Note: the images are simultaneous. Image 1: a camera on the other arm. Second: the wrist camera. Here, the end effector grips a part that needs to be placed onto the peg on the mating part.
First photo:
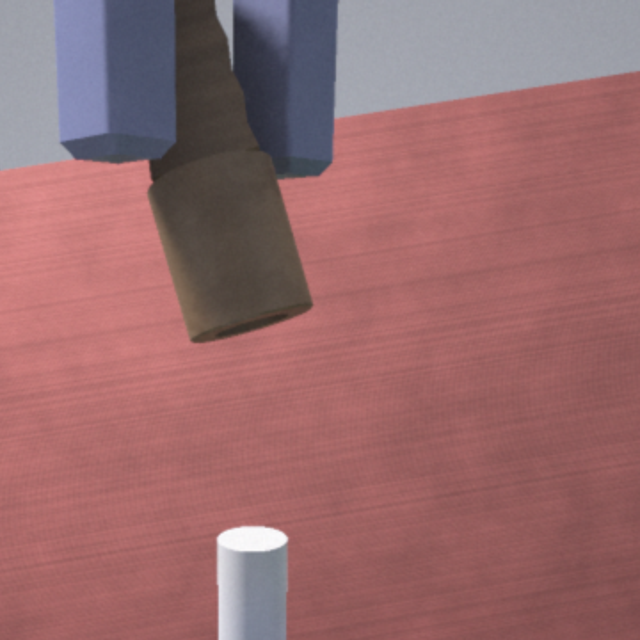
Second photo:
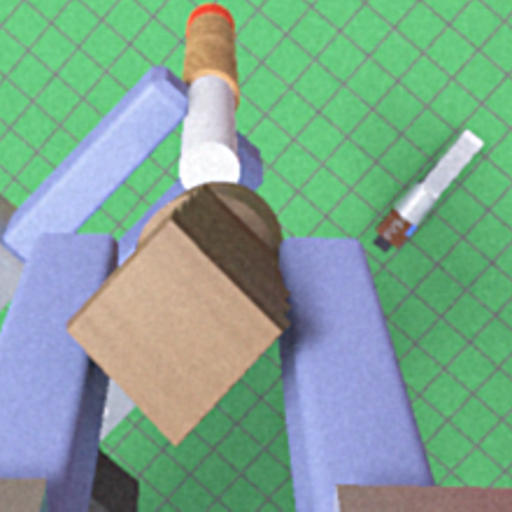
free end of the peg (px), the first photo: (252, 538)
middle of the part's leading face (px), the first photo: (252, 325)
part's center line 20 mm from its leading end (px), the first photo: (209, 179)
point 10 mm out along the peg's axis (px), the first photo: (252, 468)
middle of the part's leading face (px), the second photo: (219, 245)
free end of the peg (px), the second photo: (209, 170)
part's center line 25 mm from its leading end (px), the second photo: (202, 277)
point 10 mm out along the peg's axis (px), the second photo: (209, 196)
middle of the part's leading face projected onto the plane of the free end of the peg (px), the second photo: (218, 161)
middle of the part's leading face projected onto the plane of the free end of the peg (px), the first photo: (252, 533)
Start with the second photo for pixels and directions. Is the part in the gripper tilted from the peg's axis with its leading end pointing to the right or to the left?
right
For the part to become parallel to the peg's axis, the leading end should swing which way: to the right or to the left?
left
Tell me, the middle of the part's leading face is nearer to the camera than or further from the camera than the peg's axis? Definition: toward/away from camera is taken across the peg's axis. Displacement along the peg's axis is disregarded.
nearer
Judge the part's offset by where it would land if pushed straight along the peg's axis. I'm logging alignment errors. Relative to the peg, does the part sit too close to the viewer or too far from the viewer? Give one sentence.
It sits too close to the viewer.
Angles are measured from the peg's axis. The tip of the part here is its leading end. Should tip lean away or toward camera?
toward
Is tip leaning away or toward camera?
away
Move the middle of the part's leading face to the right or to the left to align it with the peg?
left
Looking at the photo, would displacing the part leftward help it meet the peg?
Yes
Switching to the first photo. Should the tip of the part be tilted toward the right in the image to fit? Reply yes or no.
no
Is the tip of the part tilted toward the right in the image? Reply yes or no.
yes
